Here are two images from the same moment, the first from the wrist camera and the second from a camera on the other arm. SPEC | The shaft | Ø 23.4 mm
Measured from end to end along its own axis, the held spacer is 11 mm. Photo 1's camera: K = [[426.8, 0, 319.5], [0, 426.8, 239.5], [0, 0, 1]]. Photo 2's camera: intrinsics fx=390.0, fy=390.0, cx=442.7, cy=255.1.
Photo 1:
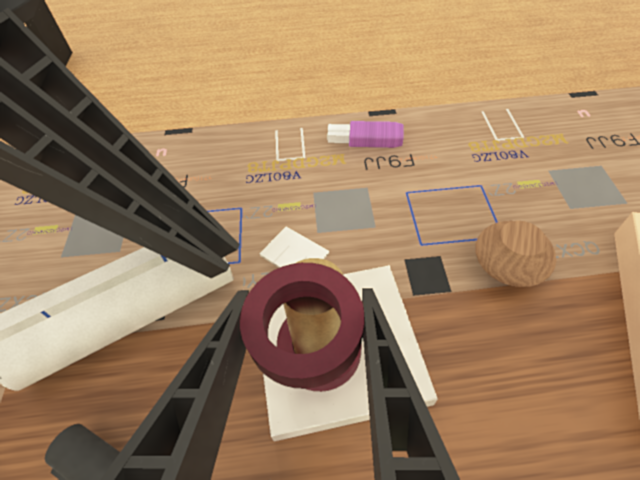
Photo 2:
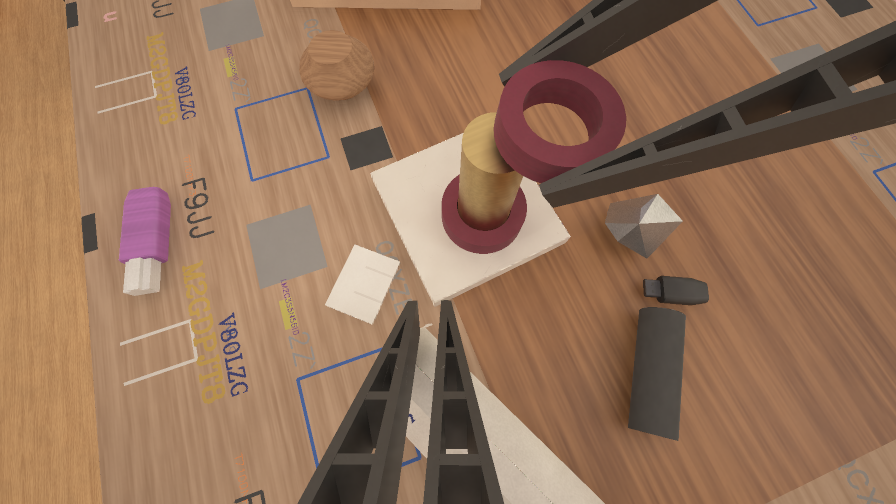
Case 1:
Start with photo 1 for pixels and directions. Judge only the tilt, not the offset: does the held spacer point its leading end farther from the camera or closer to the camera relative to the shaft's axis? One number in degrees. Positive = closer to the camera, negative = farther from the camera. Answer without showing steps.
-3
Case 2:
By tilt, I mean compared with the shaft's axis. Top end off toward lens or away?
toward
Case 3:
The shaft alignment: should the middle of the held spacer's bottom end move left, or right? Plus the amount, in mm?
4.7 mm right
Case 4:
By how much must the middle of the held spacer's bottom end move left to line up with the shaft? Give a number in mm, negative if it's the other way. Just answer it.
-4.7
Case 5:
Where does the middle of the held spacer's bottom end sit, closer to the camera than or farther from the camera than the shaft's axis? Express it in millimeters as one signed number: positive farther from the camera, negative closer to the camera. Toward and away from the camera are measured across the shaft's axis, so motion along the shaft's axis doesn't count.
-17.0
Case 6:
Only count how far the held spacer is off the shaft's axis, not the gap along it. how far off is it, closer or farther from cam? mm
closer, 17.0 mm
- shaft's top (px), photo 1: (312, 285)
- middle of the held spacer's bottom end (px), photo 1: (305, 329)
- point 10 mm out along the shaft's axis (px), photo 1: (310, 269)
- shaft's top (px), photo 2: (497, 142)
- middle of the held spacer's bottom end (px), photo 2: (551, 133)
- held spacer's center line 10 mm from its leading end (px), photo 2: (561, 113)
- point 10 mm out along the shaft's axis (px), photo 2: (501, 122)
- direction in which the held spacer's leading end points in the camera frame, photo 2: [-0.04, 0.31, 0.95]
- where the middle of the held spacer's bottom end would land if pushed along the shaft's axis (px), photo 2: (550, 135)
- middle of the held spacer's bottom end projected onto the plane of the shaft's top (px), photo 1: (305, 331)
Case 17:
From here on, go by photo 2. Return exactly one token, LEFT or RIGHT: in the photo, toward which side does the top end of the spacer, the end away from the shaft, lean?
RIGHT
